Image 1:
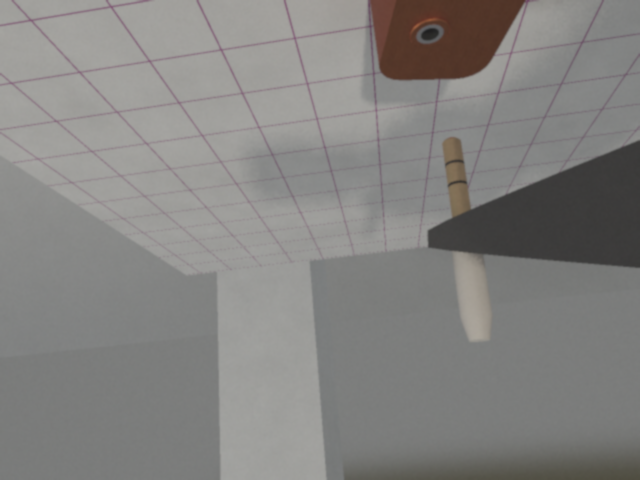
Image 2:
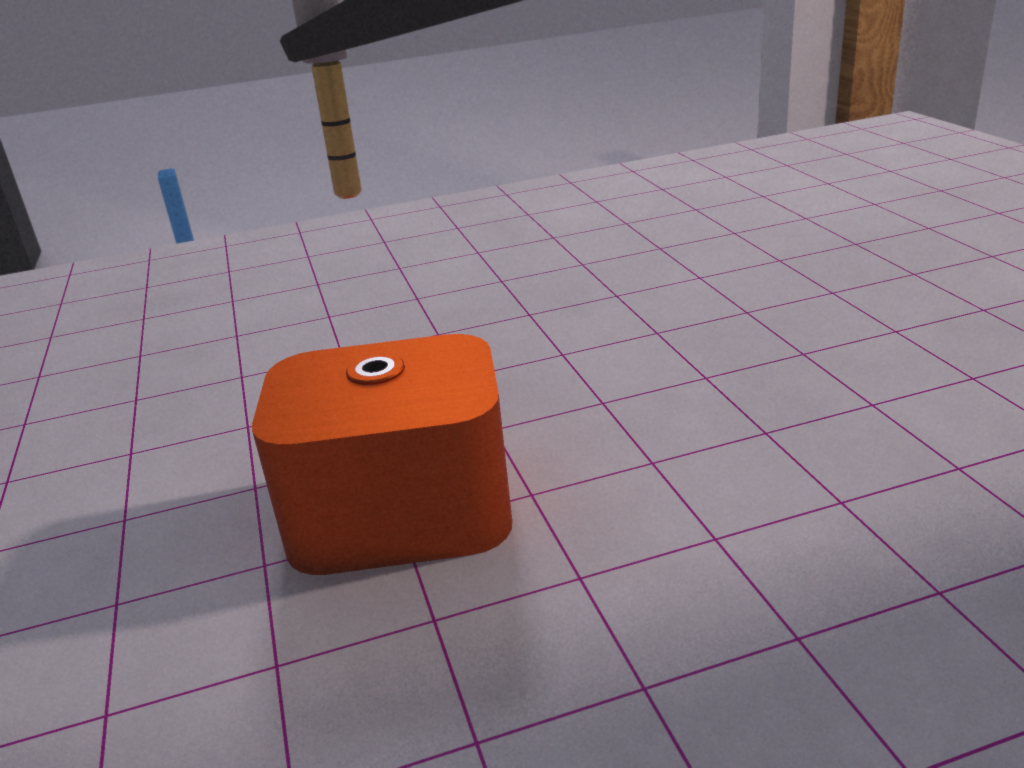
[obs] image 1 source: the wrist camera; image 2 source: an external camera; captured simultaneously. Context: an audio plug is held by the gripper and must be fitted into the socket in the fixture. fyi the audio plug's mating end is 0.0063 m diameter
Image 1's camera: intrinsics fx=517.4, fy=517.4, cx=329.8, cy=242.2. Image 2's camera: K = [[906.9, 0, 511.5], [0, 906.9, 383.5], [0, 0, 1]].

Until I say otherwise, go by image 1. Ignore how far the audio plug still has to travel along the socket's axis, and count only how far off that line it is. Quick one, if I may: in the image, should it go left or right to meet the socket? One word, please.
left

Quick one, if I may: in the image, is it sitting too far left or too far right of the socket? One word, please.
right

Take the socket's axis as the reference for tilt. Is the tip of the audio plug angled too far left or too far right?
Too far right

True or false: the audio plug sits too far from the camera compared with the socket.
False
